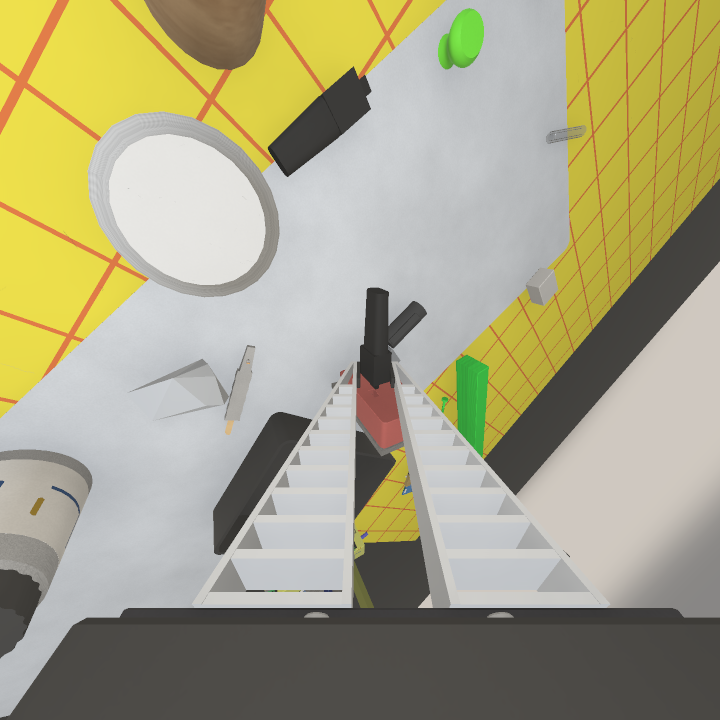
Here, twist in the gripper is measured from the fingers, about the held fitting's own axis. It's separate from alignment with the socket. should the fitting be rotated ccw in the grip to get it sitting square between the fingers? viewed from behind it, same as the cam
no

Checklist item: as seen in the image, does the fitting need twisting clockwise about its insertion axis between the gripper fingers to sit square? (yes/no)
Yes

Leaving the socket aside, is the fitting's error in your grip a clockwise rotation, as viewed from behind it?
No
